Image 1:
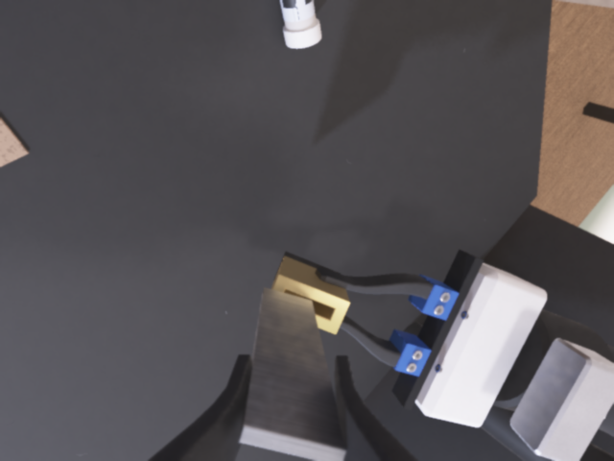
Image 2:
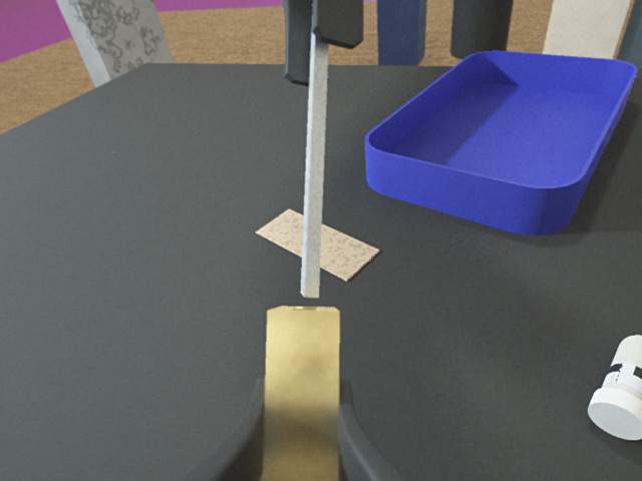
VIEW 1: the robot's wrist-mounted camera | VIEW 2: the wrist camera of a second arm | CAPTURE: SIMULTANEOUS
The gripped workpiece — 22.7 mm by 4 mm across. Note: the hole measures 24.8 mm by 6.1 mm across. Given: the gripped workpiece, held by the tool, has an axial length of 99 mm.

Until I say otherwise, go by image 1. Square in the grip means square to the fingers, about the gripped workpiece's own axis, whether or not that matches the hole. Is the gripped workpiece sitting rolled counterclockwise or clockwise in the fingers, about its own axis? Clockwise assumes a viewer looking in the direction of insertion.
clockwise

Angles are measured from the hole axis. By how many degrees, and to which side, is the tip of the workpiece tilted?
4° to the left

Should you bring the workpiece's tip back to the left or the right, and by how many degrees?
The right, 4°

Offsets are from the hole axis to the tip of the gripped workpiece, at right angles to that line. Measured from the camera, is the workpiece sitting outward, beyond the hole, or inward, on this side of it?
Inward

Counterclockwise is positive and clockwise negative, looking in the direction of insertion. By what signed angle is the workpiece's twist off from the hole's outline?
+5°

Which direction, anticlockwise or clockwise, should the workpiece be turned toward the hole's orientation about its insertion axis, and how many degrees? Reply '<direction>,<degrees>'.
clockwise,5
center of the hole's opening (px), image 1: [307, 304]
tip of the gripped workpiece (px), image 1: [286, 297]
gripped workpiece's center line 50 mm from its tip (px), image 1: [289, 345]
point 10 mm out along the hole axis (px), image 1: [307, 312]
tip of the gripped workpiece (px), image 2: [308, 295]
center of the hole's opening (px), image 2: [305, 308]
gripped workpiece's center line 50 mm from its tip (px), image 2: [315, 133]
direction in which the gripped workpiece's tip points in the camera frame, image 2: [-0.04, 1.00, -0.07]
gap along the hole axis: 3.6 mm
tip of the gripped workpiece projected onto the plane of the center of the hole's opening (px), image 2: [308, 307]
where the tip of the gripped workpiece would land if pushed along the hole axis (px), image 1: [287, 295]
